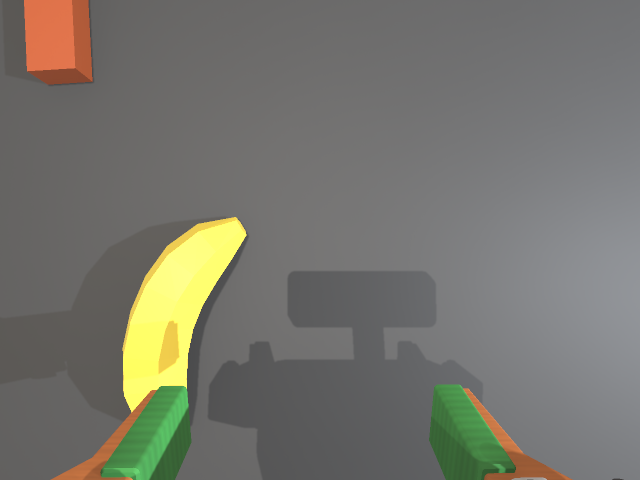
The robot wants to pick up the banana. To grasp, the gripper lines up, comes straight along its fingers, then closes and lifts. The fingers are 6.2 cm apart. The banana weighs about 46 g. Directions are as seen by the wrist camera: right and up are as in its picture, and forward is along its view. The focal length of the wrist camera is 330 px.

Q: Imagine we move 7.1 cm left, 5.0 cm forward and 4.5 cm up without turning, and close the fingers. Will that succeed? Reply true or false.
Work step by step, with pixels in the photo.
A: Open fingertips: (64, 239) and (217, 240)
Their height above the table: 3.2 cm
Way in: clear.
Between the pads: nothing. They close 0.6 cm short of it.
Answer: false

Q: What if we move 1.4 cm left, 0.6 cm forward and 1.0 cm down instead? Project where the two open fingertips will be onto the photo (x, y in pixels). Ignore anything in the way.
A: (147, 439) and (373, 437)
